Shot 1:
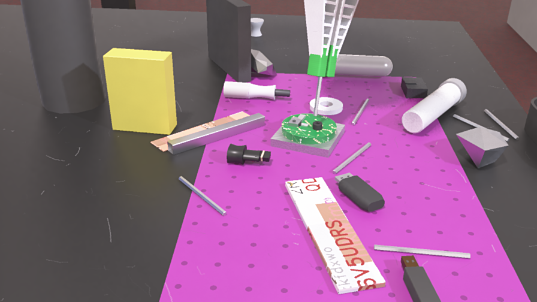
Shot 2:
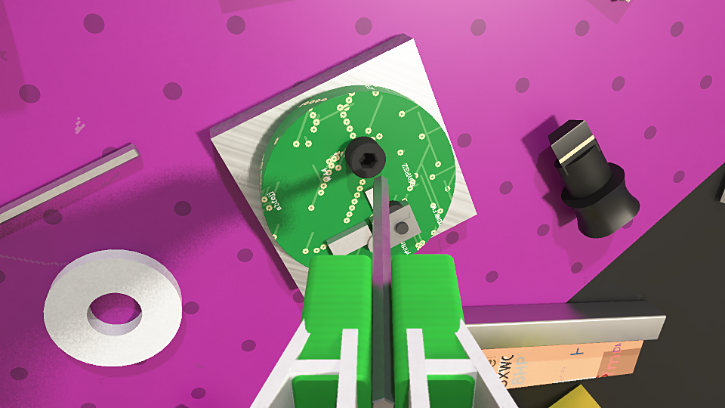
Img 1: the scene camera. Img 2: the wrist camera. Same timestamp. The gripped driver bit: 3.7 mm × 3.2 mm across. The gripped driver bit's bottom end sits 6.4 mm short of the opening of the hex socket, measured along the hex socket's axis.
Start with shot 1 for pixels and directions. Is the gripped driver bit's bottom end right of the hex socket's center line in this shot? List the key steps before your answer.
Tip at (315, 115), hex socket at (317, 122)
Gap along the axis ≈ 6.4 mm
Pushed straight in, it lands at (314, 122)
Its miss has a component of 3.0 px left
Scale that way ≈ 1.13 px/mm
Offset = 3.0 / 1.13 = 2.7 mm
Answer: No
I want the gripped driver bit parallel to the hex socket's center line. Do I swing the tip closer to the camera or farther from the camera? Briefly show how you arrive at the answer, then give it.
If it were straight, the gripped driver bit would be seen about 65° from end-on
It's seen about 82° from end-on
Its rear end leans 82 - 65 = 17° farther from the camera, so its tip points closer to the camera
Answer: Farther
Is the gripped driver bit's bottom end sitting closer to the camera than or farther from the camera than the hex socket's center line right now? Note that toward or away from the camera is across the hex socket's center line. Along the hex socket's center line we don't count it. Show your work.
Shot 1: tip at (315, 115), hex socket at (317, 122)
Shot 2: tip at (380, 182), hex socket at (368, 161)
Let g be the gap along the axis, d the offset away from shot 1's camera, and s the offset to the right in shot 1
s ≈ -2.7 mm
In shot 1 it looks 6.1 mm out along the axis: 0.9 g + 0.43 d = 6.1
In shot 2 it looks -0.5 mm across the axis (right is positive): -1.0 d - 0.09 s = -0.5
Solving: g = 6.4 mm, d = 0.7 mm
Answer: Farther
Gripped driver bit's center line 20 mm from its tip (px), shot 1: (318, 93)
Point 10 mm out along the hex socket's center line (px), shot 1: (318, 112)
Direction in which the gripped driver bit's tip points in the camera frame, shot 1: [-0.12, 0.97, 0.22]
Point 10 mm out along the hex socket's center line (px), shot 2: (380, 177)
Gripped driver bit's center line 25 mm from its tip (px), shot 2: (381, 248)
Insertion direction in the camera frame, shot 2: [-0.25, -0.41, 0.87]
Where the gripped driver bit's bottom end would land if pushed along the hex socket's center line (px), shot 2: (372, 171)
